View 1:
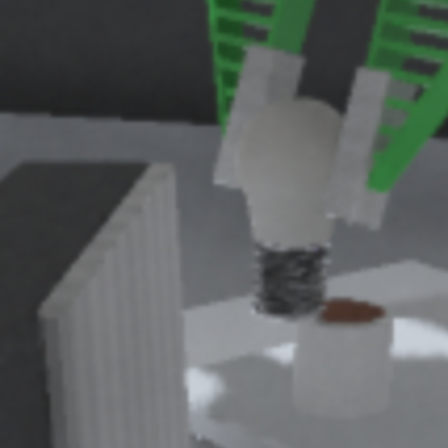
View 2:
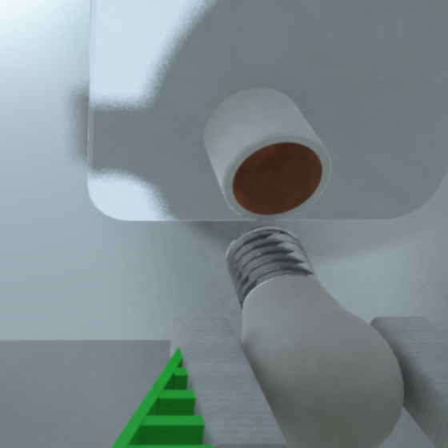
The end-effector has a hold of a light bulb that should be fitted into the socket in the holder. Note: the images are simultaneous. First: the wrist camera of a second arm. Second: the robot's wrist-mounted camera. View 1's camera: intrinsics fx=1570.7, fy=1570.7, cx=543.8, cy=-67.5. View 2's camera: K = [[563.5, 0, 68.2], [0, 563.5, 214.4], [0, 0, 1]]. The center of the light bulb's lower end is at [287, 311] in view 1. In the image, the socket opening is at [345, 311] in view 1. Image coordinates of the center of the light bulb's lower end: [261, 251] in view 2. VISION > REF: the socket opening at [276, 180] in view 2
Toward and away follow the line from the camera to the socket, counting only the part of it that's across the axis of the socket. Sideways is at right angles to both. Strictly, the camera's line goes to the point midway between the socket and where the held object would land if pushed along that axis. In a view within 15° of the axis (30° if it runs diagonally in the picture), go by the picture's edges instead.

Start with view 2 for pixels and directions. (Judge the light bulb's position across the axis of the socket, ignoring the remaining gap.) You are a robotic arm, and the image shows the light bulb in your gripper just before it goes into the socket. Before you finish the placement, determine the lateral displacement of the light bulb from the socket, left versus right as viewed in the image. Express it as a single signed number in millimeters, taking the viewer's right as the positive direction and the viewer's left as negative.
-7.5 mm

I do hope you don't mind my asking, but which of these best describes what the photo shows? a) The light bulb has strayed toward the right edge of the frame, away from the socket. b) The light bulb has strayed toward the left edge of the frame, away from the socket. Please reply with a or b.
b

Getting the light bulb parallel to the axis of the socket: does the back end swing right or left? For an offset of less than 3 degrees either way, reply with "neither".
neither

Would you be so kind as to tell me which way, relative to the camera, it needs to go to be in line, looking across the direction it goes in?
Toward the camera
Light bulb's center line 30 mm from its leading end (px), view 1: [297, 151]
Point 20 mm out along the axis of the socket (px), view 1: [352, 209]
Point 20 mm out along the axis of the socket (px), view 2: [316, 256]
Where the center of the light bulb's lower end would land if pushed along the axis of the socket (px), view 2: [258, 242]
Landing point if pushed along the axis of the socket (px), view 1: [287, 325]

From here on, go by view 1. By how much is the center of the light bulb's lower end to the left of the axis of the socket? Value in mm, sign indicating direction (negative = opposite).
10.9

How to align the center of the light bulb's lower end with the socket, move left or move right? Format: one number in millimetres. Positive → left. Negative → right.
-10.9
